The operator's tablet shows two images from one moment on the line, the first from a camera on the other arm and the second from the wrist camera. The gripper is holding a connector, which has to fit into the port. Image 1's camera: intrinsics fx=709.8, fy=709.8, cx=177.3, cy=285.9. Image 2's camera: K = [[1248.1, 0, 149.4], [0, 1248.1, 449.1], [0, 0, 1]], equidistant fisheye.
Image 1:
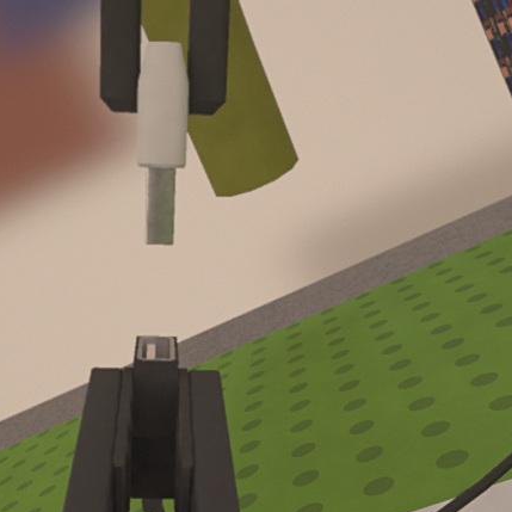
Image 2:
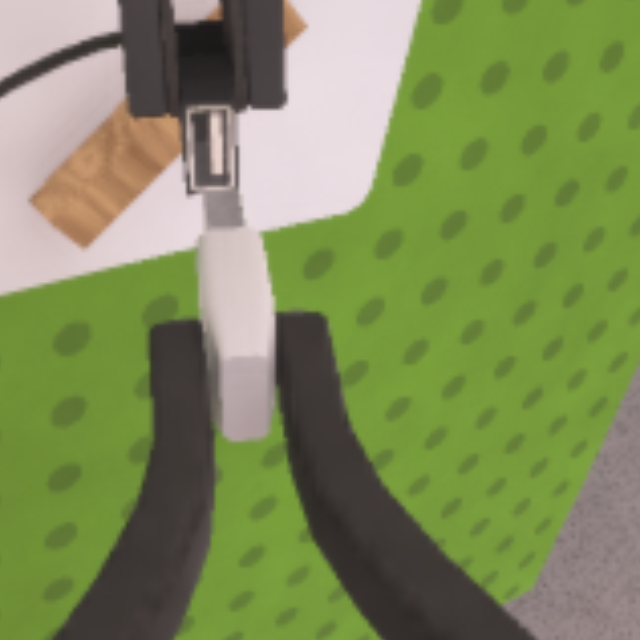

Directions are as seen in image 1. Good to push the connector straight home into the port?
Yes. It's lined up and straight, so push it straight in.
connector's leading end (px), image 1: [159, 239]
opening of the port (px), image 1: [156, 348]
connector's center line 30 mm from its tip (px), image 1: [164, 48]
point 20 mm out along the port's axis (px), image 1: [159, 231]
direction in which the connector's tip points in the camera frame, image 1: [-0.03, 0.98, 0.20]
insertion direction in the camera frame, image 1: [-0.03, 0.98, 0.20]
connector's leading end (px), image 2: [222, 228]
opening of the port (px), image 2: [210, 148]
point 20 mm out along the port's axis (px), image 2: [223, 236]
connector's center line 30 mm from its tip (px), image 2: [245, 397]
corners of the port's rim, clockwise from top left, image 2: [190, 111], [227, 108], [230, 185], [195, 187]
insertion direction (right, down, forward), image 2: [-0.04, -0.72, 0.69]
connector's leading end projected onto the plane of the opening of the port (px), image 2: [210, 148]
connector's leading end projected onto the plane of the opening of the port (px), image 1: [156, 348]
